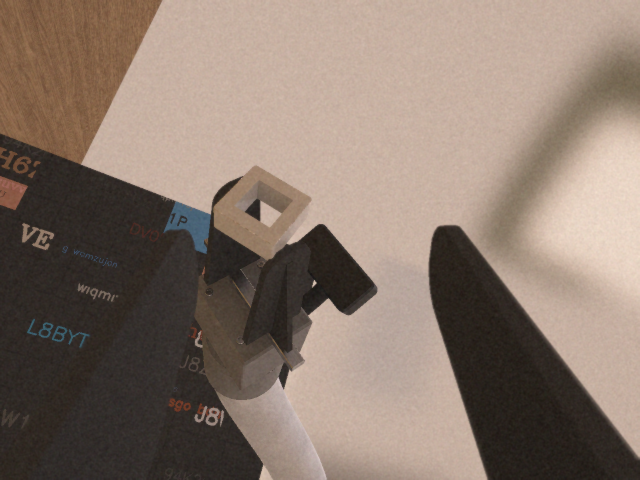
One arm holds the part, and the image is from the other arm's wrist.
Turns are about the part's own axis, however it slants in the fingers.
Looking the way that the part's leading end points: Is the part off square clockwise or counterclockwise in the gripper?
clockwise
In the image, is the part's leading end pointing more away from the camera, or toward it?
toward
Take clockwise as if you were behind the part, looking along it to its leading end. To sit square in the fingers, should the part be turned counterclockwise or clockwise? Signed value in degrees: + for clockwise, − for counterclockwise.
-23
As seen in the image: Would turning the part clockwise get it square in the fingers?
yes
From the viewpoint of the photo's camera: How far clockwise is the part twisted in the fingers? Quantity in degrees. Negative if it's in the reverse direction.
-23
